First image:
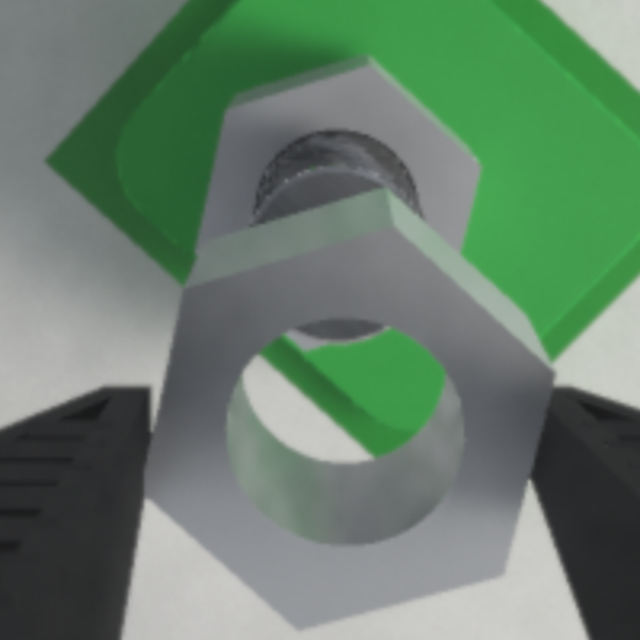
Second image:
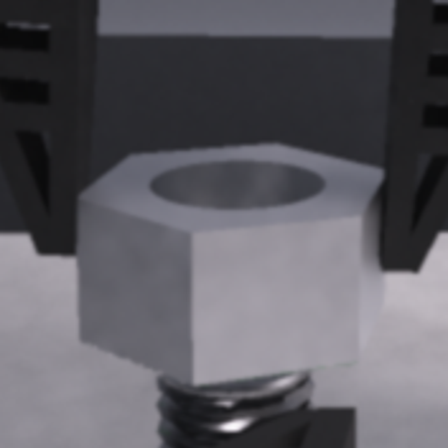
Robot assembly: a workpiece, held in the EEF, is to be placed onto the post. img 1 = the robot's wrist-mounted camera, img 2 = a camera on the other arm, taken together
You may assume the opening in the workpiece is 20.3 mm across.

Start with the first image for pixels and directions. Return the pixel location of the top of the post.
(337, 257)
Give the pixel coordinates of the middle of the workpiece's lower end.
(343, 365)
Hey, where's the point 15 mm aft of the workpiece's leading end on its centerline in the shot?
(344, 424)
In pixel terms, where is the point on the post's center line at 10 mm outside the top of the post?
(337, 283)
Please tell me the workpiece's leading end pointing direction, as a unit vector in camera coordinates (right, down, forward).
[0.06, -0.13, 0.99]
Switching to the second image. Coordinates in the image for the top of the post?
(236, 356)
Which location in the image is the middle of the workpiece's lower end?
(238, 322)
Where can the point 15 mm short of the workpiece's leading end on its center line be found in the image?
(238, 200)
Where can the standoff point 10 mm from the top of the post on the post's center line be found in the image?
(236, 280)
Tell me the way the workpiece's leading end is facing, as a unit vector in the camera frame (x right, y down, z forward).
[-0.03, 0.98, 0.21]
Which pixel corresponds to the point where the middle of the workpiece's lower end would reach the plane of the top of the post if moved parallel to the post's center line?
(238, 386)
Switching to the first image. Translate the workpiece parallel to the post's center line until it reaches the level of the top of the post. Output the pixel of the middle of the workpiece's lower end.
(342, 339)
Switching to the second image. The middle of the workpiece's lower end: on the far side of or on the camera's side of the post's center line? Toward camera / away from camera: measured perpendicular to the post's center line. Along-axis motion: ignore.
Camera's side
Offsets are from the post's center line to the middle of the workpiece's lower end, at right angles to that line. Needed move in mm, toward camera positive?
-8.9 mm
